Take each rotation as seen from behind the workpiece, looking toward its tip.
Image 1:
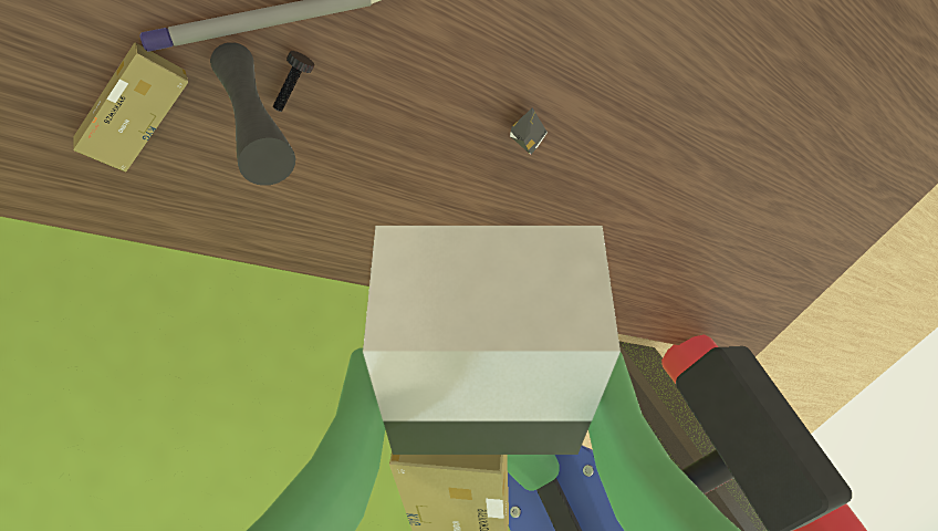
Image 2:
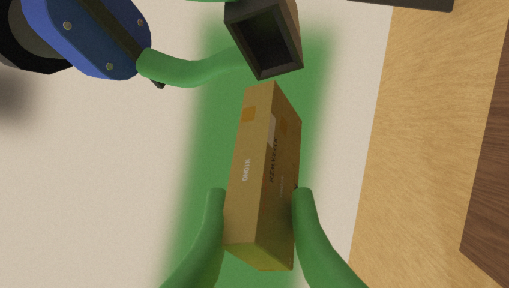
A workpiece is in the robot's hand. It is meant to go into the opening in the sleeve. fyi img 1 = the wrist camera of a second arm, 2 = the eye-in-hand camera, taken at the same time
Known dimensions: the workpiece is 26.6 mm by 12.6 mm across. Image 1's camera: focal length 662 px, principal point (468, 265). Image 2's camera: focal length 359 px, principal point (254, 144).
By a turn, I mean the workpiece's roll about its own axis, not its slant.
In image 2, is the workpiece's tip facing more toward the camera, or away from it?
away
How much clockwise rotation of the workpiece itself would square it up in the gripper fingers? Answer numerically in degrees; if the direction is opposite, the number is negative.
29
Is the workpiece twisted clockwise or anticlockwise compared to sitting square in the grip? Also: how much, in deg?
29° anticlockwise
